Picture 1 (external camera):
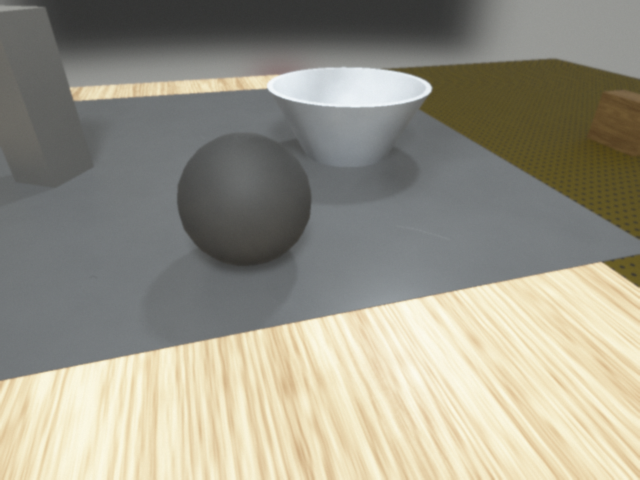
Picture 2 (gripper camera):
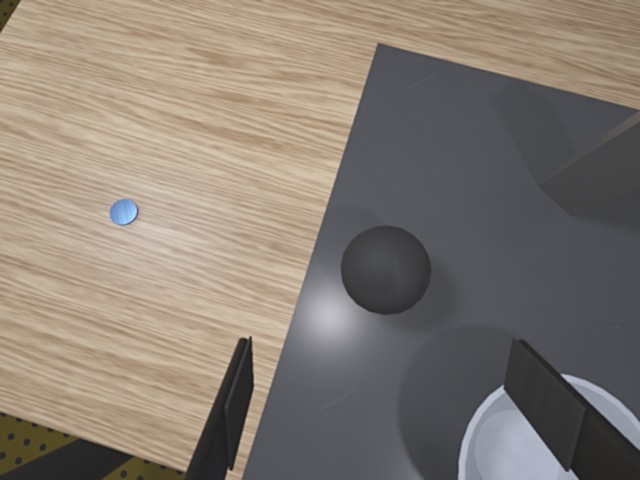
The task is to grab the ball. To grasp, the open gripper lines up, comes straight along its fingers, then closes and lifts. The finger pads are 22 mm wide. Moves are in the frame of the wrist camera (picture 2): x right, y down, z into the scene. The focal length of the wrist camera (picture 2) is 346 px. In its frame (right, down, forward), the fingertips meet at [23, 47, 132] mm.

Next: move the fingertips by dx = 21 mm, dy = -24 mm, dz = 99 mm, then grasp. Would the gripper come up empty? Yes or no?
No

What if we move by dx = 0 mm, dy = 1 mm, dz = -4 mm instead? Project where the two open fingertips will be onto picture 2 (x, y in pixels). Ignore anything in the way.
[251, 369] and [512, 370]

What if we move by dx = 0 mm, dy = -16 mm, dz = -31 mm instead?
[231, 343] and [563, 346]

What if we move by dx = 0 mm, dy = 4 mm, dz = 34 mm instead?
[267, 344] and [469, 346]

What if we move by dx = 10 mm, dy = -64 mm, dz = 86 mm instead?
[295, 212] and [449, 214]
